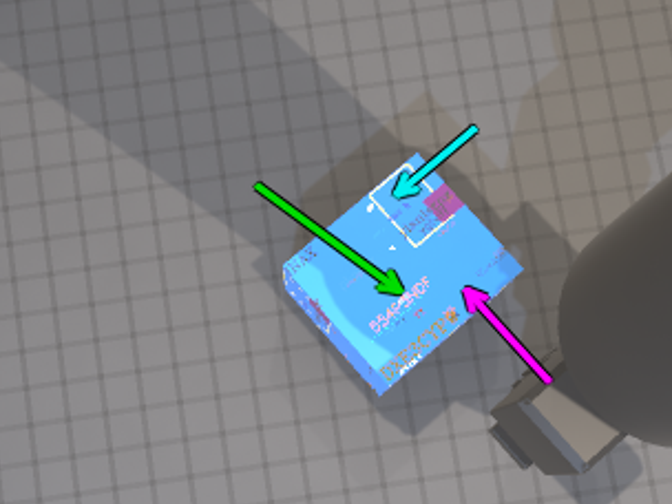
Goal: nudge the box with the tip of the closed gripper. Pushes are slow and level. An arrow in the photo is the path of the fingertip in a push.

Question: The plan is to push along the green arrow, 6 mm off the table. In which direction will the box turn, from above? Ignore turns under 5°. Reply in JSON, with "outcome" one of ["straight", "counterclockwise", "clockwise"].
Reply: {"outcome": "straight"}
